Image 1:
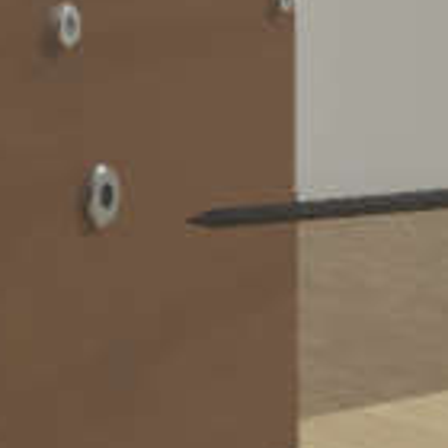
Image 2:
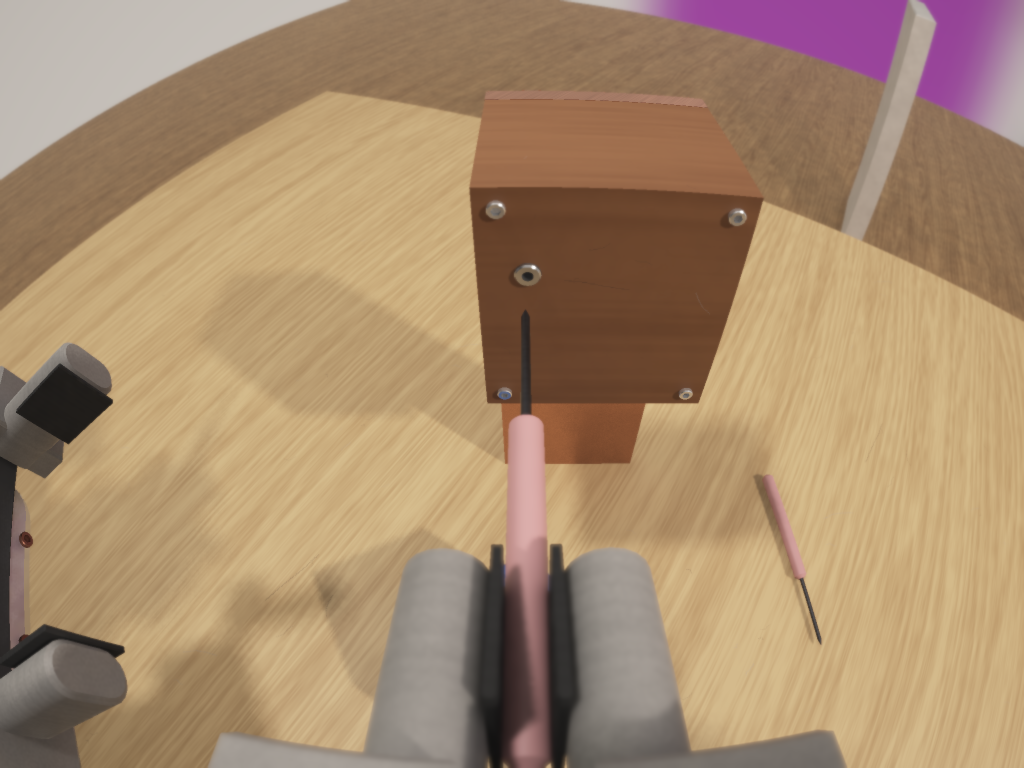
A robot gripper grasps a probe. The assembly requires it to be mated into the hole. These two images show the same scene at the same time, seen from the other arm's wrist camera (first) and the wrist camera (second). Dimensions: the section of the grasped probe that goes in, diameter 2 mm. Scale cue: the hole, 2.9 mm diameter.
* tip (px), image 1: (186, 221)
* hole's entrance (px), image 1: (106, 196)
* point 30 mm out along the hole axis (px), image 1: (374, 214)
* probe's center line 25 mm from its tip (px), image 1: (416, 201)
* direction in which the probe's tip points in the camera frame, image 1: [-0.88, 0.11, 0.46]
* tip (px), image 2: (525, 309)
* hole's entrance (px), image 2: (527, 276)
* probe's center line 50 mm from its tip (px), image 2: (526, 484)
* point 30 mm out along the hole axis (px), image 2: (526, 371)
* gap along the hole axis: 9.7 mm
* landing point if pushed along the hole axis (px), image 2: (525, 282)
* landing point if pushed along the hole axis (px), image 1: (104, 215)
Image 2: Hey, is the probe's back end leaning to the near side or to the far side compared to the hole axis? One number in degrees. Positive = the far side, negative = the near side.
-8
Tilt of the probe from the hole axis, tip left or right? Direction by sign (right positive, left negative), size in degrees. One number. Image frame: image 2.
-1
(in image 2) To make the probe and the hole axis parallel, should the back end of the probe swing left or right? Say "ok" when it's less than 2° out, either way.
ok
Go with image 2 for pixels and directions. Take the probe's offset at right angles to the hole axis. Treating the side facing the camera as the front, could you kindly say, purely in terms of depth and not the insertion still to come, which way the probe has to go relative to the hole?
Toward the front
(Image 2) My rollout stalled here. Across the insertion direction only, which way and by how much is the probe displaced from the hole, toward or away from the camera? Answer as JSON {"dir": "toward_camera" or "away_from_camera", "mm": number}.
{"dir": "away_from_camera", "mm": 2.0}
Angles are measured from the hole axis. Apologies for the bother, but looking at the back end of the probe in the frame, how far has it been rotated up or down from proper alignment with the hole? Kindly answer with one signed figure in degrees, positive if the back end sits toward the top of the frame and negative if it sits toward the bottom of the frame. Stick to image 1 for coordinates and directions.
+8°
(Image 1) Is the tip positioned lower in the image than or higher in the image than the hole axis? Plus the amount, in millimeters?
lower, 2.0 mm
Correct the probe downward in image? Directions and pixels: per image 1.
No
